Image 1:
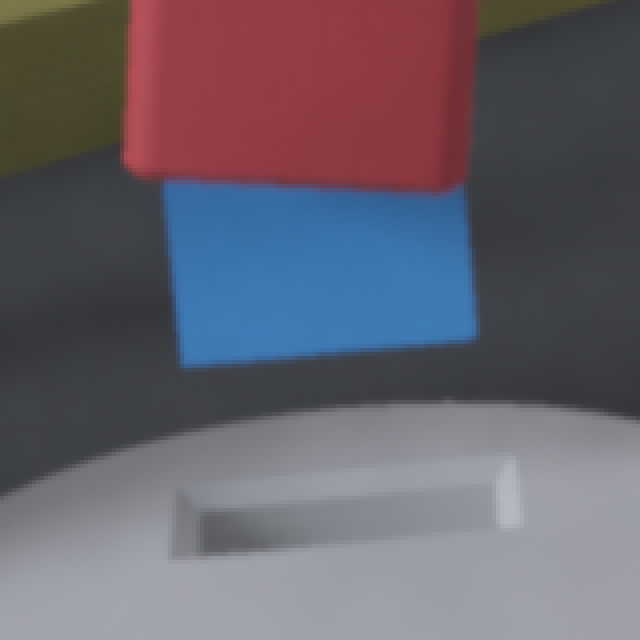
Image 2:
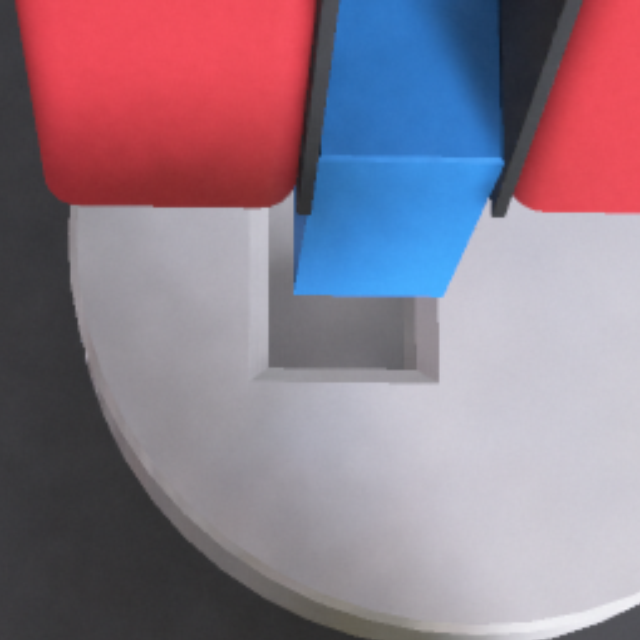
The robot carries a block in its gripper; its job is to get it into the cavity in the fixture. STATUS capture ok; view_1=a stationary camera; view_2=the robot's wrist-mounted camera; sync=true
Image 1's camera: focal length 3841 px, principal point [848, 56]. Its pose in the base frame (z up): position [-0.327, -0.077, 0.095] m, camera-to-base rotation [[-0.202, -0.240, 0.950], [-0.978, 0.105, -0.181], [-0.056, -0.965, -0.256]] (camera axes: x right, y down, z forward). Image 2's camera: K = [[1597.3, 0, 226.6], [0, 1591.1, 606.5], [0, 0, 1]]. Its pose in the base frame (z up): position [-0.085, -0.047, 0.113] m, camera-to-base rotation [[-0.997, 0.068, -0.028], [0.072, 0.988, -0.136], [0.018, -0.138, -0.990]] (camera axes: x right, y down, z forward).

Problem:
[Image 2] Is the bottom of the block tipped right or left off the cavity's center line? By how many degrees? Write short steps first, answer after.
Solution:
Bottom at [367, 157]
10 mm back along its center line: [386, 82]
If it were straight, that would be at [386, 82]
The difference has a component of 0.2 px left
At about 18.1 px/mm, that's 0.2 / 18.1 = 0.0 mm
Its upper end leans asin(0.0 / 10) = 0° that way
Final answer: 0°
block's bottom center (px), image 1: [331, 331]
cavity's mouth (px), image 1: [346, 505]
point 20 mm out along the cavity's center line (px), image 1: [317, 202]
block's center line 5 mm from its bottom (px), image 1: [323, 254]
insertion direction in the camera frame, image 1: [0.06, 0.97, 0.26]
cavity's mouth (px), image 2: [343, 229]
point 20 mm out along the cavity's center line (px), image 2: [375, 98]
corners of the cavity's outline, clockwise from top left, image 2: [270, 98], [416, 101], [418, 364], [269, 362]
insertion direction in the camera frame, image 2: [-0.02, 0.14, 0.99]
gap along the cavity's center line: 11.7 mm
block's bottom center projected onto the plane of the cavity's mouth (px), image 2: [349, 228]
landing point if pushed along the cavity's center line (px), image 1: [347, 507]
